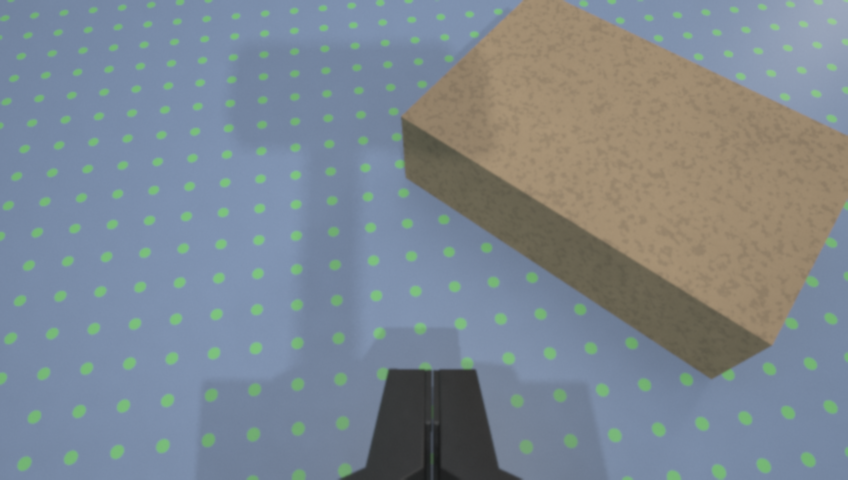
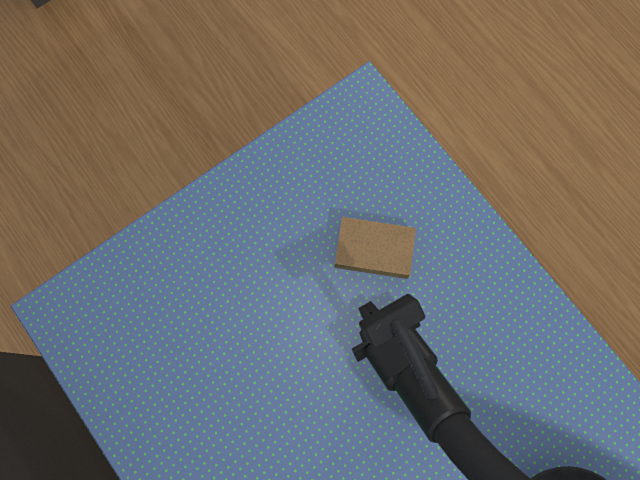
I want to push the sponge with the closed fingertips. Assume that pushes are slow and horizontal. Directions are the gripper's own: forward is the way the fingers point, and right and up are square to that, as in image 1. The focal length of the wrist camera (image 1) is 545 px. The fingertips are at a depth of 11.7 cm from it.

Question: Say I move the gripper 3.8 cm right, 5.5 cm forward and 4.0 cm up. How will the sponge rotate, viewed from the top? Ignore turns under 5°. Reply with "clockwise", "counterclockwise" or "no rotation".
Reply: clockwise

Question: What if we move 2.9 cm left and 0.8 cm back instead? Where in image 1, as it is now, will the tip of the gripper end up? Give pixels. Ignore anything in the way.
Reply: [290, 427]

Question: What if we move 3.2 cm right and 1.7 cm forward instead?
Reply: [562, 351]

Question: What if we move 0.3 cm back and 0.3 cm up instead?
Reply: [432, 400]
